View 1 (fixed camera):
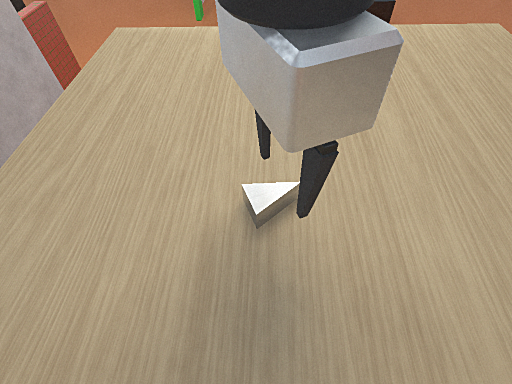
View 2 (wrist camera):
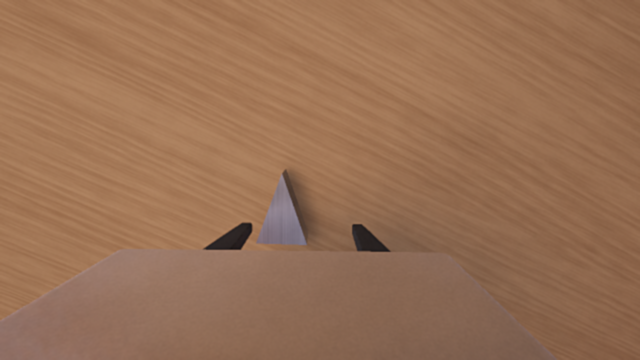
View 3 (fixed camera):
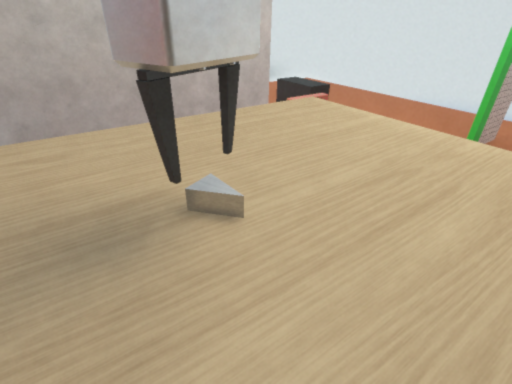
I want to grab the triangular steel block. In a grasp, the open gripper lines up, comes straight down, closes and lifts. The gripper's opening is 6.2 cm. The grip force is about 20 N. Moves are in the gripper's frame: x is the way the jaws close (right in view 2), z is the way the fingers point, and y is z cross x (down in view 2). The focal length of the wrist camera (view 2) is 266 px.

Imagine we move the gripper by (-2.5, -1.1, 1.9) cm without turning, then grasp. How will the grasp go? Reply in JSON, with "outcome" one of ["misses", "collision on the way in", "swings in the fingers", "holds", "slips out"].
{"outcome": "misses"}

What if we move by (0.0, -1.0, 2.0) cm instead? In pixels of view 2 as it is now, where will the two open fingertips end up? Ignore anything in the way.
(259, 202) and (348, 204)

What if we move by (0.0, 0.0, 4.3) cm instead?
(265, 207) and (345, 208)

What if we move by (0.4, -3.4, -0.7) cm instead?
(253, 175) and (362, 177)

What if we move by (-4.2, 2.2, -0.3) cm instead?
(184, 261) and (283, 262)

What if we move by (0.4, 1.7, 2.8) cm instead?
(268, 235) and (352, 237)
